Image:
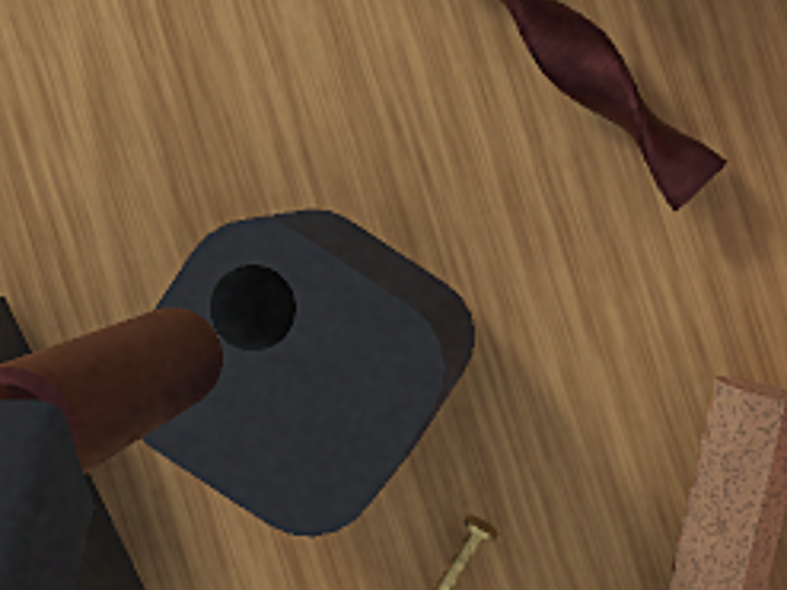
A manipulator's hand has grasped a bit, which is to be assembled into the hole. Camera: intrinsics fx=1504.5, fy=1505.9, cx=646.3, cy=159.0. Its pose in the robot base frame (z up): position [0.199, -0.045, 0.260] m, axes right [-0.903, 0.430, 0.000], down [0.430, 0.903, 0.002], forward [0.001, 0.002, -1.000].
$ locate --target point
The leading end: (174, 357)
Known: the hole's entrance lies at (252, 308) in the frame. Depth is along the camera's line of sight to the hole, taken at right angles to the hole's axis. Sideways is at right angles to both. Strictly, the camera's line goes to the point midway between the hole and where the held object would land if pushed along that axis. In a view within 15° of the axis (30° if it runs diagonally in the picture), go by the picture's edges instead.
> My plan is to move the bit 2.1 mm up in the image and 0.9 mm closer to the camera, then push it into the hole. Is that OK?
Not yet. Swing the bit's rear end 3 deg farther from the camera, pivoting on its leading end. Then make that move, and push it straight in.
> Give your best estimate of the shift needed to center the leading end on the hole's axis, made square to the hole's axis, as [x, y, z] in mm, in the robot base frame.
[-1.0, -2.1, 0.0]
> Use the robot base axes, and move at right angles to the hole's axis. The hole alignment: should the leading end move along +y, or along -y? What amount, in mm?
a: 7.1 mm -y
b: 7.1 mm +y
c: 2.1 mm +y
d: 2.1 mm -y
d
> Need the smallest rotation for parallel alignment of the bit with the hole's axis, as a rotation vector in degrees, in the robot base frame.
[1, 3, 0]
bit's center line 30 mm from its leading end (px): (95, 395)
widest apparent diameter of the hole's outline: 86 px
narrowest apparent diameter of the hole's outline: 86 px
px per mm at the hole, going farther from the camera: 6.8
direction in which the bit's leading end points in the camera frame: [-0.05, 0.00, 1.00]
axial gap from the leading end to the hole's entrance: 36.5 mm
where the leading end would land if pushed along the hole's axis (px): (252, 323)
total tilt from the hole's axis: 3 deg
